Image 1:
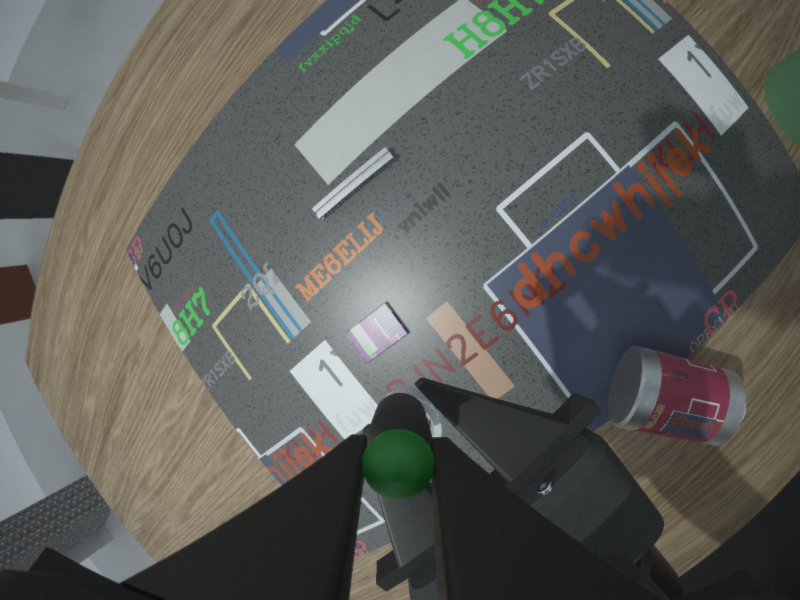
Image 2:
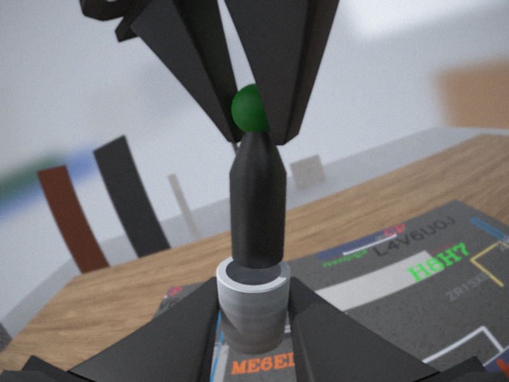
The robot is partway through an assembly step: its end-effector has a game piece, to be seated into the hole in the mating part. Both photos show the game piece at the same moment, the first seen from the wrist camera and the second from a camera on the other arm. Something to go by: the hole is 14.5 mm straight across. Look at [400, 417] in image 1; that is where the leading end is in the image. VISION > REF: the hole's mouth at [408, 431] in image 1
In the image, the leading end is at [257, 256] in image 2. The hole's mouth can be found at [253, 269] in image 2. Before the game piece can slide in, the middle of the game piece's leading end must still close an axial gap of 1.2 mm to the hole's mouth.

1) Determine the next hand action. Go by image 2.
Shift the game piece 1.1 mm to the left and 4.7 mm nearer to the camera. Then slide it straight in.
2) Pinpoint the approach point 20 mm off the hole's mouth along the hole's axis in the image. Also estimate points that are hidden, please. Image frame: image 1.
[409, 452]
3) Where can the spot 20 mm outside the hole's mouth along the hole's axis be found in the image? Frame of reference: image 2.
[253, 194]
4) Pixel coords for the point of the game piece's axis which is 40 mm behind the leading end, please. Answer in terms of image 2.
[258, 103]
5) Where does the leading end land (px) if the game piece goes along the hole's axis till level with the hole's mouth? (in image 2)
[257, 260]
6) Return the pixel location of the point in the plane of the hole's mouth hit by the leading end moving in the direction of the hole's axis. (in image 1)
[400, 416]
